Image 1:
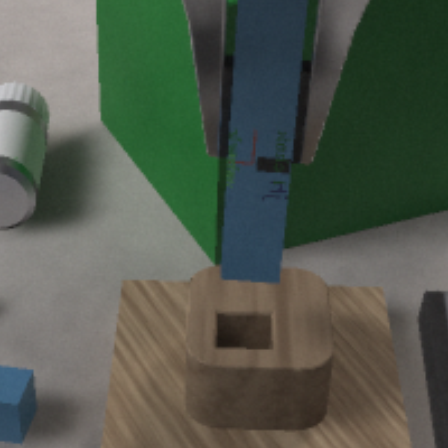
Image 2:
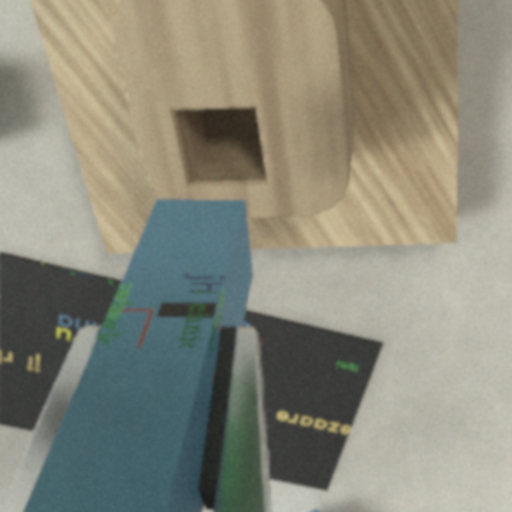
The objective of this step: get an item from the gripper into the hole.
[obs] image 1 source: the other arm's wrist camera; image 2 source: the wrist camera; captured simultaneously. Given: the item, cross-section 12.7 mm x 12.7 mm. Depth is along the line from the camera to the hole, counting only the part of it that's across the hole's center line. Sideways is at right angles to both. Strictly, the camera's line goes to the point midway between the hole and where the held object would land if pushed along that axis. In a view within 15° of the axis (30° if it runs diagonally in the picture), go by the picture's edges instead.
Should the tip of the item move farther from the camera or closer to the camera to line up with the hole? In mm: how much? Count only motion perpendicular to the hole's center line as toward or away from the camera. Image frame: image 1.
3.9 mm farther
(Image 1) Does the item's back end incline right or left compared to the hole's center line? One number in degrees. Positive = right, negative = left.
1
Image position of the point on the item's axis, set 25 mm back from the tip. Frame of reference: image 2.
(175, 339)
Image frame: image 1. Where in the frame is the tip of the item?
(250, 265)
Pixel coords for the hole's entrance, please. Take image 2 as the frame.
(221, 147)
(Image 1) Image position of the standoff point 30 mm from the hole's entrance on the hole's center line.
(250, 220)
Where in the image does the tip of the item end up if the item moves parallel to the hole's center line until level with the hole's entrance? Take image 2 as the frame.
(227, 169)
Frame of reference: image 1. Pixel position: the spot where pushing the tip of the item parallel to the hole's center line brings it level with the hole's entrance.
(246, 340)
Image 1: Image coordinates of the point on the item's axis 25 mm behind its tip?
(259, 162)
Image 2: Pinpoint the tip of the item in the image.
(206, 238)
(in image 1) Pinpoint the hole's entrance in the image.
(244, 329)
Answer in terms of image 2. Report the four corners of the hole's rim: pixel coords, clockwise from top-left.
(174, 111), (255, 108), (266, 181), (189, 184)
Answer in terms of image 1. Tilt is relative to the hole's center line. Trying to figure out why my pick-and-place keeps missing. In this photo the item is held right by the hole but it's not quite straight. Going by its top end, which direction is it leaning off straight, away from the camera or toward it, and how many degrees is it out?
Away from the camera, 3°
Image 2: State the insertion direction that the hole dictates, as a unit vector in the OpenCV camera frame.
[0.01, -0.65, 0.76]
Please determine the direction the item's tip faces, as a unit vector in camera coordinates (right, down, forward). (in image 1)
[-0.06, 0.81, 0.58]
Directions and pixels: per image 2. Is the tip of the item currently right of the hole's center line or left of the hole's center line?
right
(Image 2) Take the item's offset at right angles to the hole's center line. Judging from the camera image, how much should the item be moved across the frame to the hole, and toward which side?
2.0 mm toward the left
